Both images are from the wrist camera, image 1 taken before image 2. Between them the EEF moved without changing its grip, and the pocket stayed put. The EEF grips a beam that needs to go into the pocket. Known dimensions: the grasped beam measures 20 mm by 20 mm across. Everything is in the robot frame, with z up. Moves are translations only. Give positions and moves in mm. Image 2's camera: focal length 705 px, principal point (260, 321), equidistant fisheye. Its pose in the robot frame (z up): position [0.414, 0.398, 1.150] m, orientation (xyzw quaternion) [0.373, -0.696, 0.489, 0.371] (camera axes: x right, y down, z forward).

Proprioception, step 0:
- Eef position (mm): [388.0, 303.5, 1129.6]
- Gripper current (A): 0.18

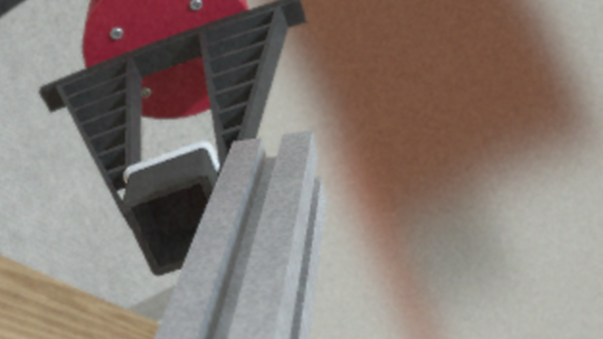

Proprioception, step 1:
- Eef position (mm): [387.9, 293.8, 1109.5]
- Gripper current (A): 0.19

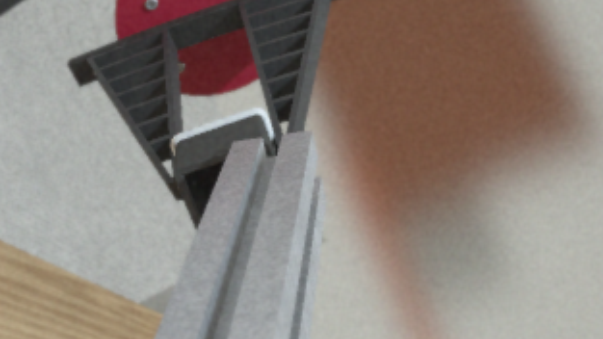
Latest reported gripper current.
0.19 A
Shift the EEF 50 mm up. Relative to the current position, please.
[0.0, 0.0, 50.0]
